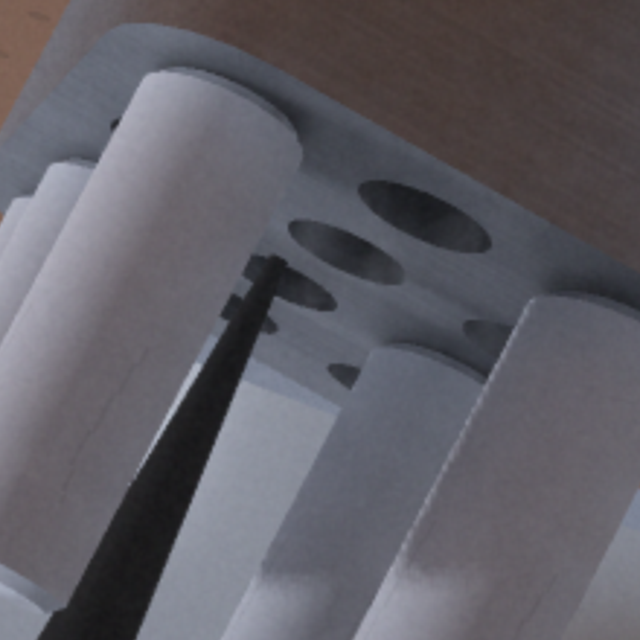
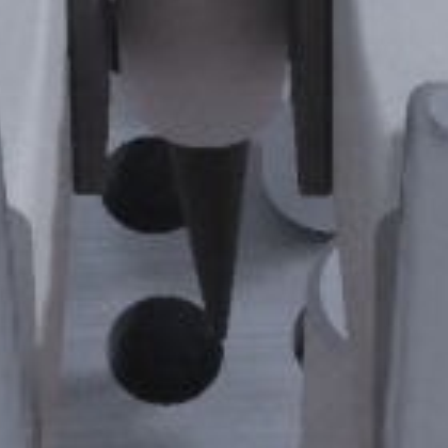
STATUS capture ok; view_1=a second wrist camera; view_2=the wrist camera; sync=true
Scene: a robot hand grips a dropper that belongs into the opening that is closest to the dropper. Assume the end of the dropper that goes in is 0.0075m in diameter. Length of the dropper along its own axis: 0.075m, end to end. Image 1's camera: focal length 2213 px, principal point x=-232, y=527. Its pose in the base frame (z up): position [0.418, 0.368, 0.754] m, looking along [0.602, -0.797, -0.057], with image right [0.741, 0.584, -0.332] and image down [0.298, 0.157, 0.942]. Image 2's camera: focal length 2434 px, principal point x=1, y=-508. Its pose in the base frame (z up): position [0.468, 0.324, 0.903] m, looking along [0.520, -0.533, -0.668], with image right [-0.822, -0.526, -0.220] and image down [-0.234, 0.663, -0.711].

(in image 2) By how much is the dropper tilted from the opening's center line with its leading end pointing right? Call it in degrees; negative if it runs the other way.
1
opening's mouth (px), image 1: x=346, y=252
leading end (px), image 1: x=278, y=259
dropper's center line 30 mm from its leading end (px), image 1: x=104, y=606
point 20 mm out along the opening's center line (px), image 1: x=227, y=479
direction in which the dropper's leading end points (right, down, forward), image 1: [0.46, -0.89, 0.07]
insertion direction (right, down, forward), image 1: [0.47, -0.88, 0.07]
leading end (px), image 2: x=218, y=334
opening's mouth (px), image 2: x=164, y=349
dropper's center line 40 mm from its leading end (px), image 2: x=204, y=64
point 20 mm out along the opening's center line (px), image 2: x=159, y=226
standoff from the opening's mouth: 3.2 mm
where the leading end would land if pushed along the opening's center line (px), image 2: x=218, y=352
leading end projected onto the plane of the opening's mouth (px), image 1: x=297, y=223

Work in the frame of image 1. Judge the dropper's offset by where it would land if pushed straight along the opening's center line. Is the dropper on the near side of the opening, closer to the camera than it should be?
Yes

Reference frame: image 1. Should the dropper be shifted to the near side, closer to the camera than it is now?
No

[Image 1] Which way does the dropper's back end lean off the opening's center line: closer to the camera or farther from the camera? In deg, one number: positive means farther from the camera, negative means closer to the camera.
0
